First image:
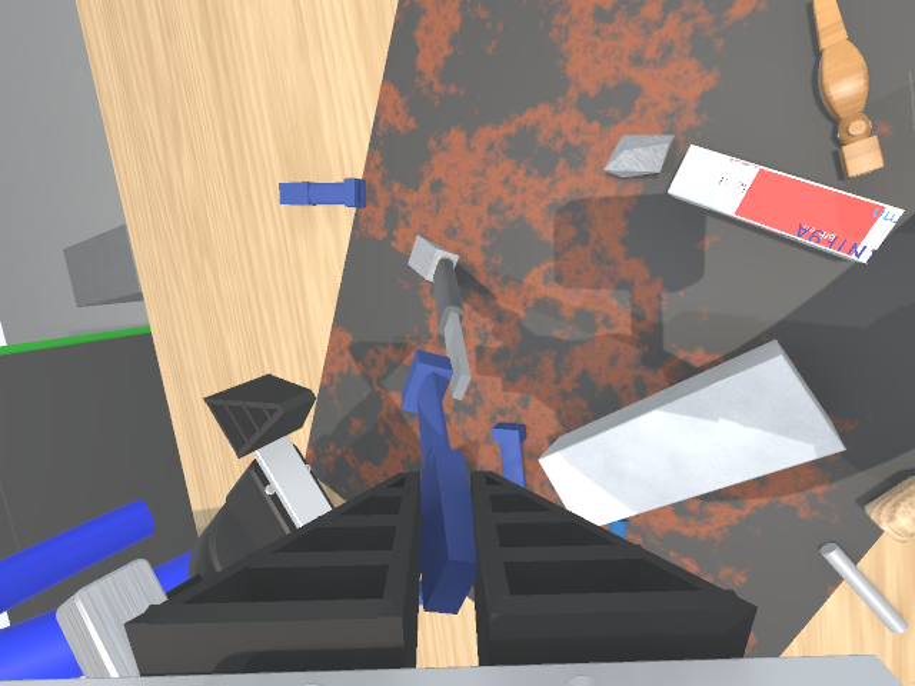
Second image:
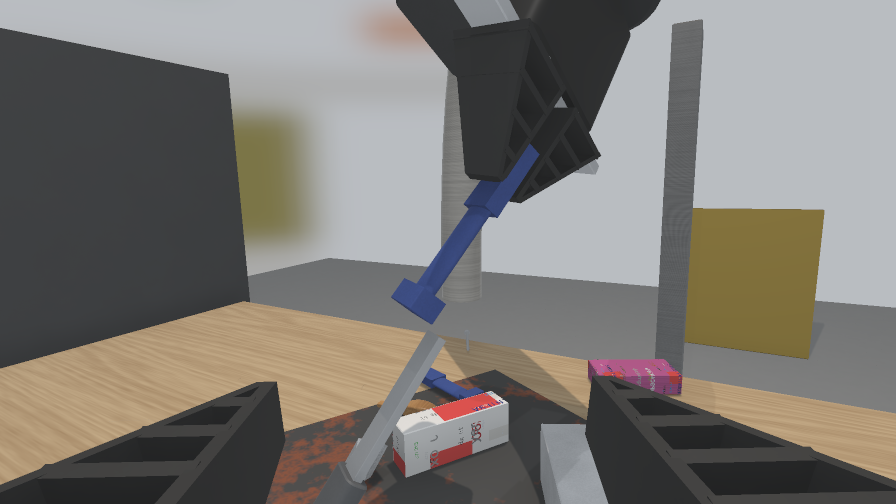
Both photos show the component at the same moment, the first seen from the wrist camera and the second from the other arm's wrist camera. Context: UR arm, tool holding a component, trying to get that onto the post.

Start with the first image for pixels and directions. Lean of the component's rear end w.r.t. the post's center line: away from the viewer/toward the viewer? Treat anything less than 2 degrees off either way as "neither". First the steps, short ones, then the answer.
If it were straight, the component would be seen about 30° from end-on
It's seen about 31° from end-on
Its rear end leans 31 - 30 = 1° away from the viewer, so its leading end points toward the viewer
=> neither
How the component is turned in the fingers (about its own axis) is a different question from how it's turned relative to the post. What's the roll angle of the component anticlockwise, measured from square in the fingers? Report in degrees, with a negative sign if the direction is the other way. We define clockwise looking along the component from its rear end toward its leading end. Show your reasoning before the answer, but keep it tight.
Across its leading end, its midline runs from x=408, y=372 to x=441, y=380
Square in the fingers, that would run from x=407, y=377 to x=442, y=375
So it's rolled about 19° clockwise
=> -19
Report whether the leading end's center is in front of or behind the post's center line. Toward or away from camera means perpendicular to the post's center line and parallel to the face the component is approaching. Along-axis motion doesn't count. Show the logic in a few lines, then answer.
The first image: leading end at x=425, y=376, post at x=461, y=387
The second image: leading end at x=410, y=310, post at x=436, y=335
Let g be the gap along the axis, d the offset away from the first image's camera, and s the offset to the right in the first image
s ≈ -12.7 mm
In the first image it looks -5.9 mm out along the axis: 0.53 g + 0.85 d + 0.06 s = -5.9
In the second image it looks 2.7 mm out along the axis: 1.0 g - 0.01 d + 0.01 s = 2.7
Solving: g = 2.7 mm, d = -7.8 mm
=> In front
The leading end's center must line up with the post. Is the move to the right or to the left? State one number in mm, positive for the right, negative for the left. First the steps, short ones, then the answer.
Leading end at x=425, y=376, post at x=461, y=387
Gap along the axis ≈ 2.8 mm
Pushed straight on, it lands at x=425, y=372
Its miss has a component of 34.7 px to the left
Scale that way ≈ 2.74 px/mm
Offset = 34.7 / 2.74 = 12.7 mm
=> 12.7
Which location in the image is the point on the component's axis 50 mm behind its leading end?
x=438, y=475
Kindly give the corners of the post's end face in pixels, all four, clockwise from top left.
x=461, y=374, x=471, y=376, x=461, y=400, x=451, y=397
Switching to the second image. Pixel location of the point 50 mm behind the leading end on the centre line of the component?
x=481, y=209
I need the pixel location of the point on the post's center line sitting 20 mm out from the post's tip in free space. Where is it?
x=462, y=292
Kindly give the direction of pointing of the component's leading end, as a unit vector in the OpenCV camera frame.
[-0.56, 0.81, -0.18]
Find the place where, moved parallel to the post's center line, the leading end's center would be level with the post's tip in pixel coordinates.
x=406, y=316
